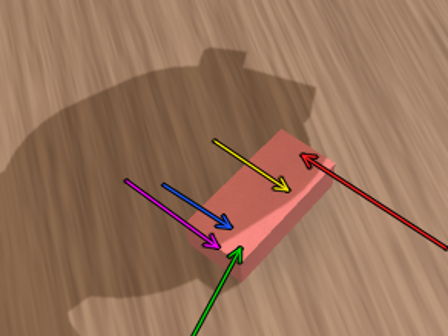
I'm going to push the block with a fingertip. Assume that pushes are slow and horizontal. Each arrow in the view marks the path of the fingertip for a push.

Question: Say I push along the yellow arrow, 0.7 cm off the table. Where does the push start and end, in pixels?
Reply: From (214, 141) to (287, 190)

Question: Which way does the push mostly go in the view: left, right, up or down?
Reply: right

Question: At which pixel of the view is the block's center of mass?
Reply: (262, 203)

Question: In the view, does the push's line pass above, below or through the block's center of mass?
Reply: Above it

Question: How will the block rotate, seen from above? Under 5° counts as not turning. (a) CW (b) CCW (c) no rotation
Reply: a
